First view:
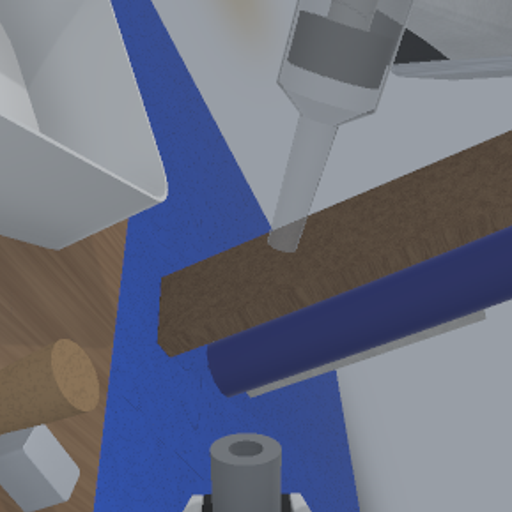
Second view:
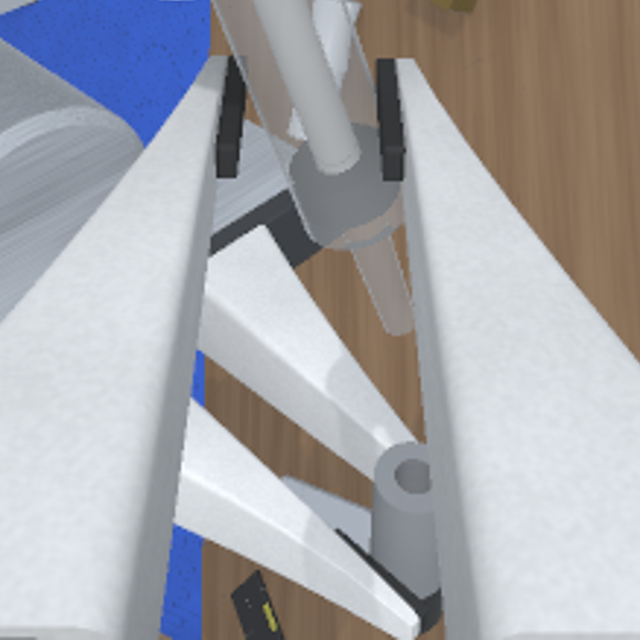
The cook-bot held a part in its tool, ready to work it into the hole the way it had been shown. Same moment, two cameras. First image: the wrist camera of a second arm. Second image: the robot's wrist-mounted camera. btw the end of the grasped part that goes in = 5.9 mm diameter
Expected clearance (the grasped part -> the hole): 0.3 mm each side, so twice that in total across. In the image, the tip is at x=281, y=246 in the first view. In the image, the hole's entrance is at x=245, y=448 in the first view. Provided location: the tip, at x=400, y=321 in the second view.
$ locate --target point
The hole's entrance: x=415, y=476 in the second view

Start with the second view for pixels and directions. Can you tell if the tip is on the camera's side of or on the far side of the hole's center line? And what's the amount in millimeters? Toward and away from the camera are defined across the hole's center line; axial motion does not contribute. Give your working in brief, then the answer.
The second view: tip at x=400, y=321, hole at x=415, y=476
The first view: tip at x=281, y=246, hole at x=245, y=448
Let g be the gap along the axis, d the offset away from the second view's camera, and s the offset to the right in the second view
s ≈ -3.8 mm
In the second view it looks 19.2 mm out along the axis: 0.63 g + 0.78 d + 0.01 s = 19.2
In the first view it looks 32.3 mm out along the axis: 0.89 g - 0.27 d + 0.37 s = 32.3
Solving: g = 36.4 mm, d = -4.8 mm
Final answer: 4.8 mm to the camera's side
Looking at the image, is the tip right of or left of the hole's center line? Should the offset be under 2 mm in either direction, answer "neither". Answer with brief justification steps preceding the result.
Tip at x=400, y=321, hole at x=415, y=476
Gap along the axis ≈ 36.4 mm
Pushed straight in, it lands at x=389, y=500
Its miss has a component of 24.2 px left
Scale that way ≈ 6.41 px/mm
Offset = 24.2 / 6.41 = 3.8 mm
Final answer: Left
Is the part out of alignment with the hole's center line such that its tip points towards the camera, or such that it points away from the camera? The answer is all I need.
Away
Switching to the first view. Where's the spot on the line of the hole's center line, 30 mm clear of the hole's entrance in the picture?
x=243, y=286
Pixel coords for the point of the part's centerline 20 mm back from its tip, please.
x=321, y=113
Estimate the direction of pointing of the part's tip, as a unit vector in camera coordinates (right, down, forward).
[-0.25, 0.79, 0.56]
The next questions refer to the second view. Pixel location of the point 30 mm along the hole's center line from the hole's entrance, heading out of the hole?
x=425, y=333
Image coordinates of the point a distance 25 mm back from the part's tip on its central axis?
x=351, y=192
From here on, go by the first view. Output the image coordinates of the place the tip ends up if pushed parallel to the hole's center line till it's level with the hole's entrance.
x=279, y=448
